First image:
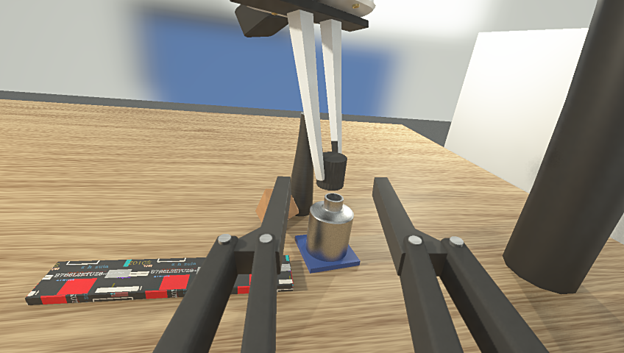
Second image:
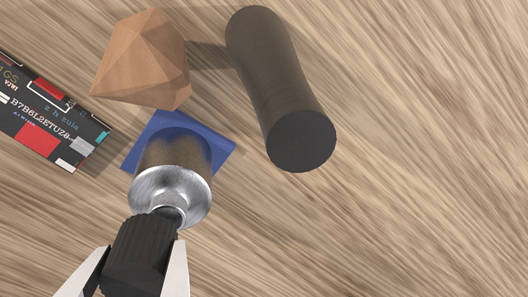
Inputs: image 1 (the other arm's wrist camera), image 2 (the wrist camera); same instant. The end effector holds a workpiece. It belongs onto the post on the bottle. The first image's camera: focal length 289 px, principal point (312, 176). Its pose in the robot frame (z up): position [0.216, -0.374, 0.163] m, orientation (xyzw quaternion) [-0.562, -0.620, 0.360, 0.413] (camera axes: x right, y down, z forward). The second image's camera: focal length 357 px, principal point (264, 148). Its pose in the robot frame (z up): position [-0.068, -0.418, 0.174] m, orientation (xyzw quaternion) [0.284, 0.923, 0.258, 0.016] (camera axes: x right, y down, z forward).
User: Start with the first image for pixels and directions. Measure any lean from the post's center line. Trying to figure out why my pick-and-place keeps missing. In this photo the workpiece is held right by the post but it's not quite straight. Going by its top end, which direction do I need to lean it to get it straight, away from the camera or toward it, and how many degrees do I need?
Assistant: Away from the camera, 3°
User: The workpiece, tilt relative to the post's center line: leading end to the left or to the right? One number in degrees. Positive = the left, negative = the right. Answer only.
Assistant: -1
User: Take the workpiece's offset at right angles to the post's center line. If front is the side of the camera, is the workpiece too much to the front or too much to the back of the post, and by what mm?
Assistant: Too much to the front, 3 mm.
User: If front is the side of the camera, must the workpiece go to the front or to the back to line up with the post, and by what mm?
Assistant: To the back, 3 mm.
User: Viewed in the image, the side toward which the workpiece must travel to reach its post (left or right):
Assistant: Right
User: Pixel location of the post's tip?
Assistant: (334, 197)
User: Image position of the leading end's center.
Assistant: (329, 184)
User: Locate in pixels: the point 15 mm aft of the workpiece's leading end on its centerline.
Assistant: (331, 166)
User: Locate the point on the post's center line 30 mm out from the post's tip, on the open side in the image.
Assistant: (339, 162)
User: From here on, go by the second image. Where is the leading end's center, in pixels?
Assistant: (149, 235)
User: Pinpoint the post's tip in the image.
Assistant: (166, 220)
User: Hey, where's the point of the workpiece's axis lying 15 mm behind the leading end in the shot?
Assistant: (139, 266)
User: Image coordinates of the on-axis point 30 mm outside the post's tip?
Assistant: (156, 278)
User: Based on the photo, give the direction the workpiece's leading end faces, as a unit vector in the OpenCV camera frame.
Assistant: [-0.06, -0.49, 0.87]
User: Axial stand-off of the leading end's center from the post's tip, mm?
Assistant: 12 mm
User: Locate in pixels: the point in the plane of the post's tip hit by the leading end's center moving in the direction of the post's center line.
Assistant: (153, 214)
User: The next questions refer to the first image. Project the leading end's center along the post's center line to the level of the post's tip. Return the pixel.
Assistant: (327, 197)
